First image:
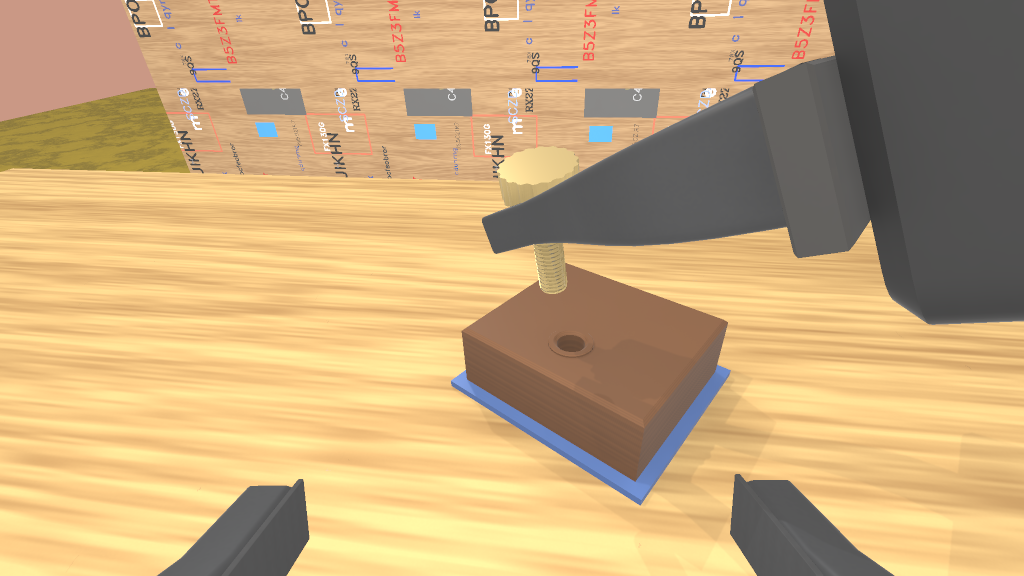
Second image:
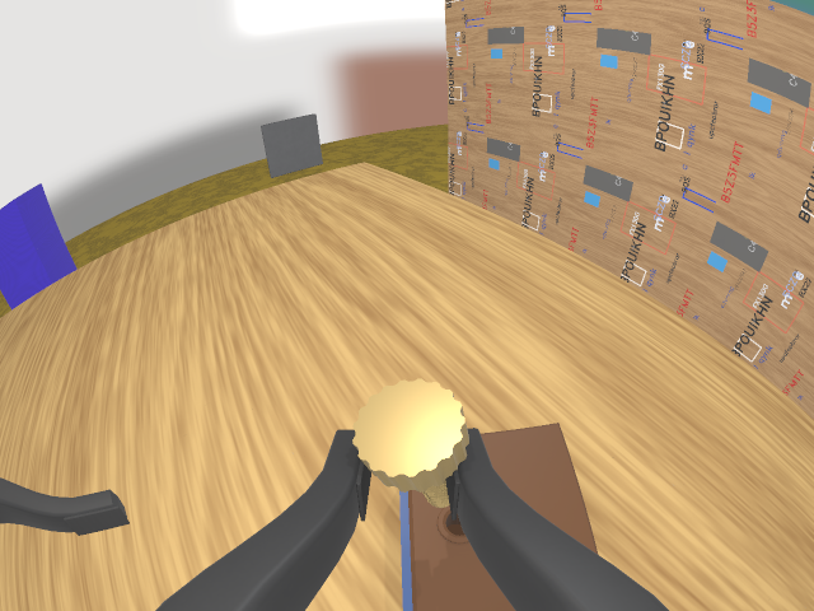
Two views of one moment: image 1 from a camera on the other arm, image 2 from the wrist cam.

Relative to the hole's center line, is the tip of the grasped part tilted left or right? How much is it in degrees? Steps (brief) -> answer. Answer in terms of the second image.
Tip at [441, 494]
30 mm back along its center line: [423, 457]
If it were straight, that would be at [446, 454]
The difference has a component of 22.4 px left
At about 4.07 px/mm, that's 22.4 / 4.07 = 5.5 mm
Its rear end leans asin(5.5 / 30) = 11° that way, so its tip points right
Final answer: 11 degrees right
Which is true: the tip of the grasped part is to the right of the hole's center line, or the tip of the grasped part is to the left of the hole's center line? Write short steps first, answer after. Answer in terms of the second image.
Tip at [441, 494], hole at [460, 521]
Gap along the axis ≈ 28.2 mm
Pushed straight in, it lands at [439, 516]
Its miss has a component of 22.0 px left
Scale that way ≈ 2.56 px/mm
Offset = 22.0 / 2.56 = 8.6 mm
Final answer: left
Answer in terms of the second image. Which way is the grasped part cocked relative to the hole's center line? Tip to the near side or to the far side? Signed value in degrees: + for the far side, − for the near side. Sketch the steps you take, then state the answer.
Tip at [441, 494]
30 mm back along its center line: [423, 457]
If it were straight, that would be at [446, 454]
The difference has a component of 6.0 px to the near side
At about 3.61 px/mm, that's 6.0 / 3.61 = 1.7 mm
Its rear end leans asin(1.7 / 30) = 3° that way, so its tip points to the far side
Final answer: 3
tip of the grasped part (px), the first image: [553, 285]
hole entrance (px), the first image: [571, 340]
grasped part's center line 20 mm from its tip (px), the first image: [547, 239]
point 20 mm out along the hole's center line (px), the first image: [572, 298]
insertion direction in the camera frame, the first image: [0.02, 0.84, 0.54]
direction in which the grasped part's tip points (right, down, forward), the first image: [0.15, 0.75, 0.65]
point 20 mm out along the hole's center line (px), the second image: [465, 507]
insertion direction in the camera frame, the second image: [0.05, 0.78, 0.62]
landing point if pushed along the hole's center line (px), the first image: [552, 348]
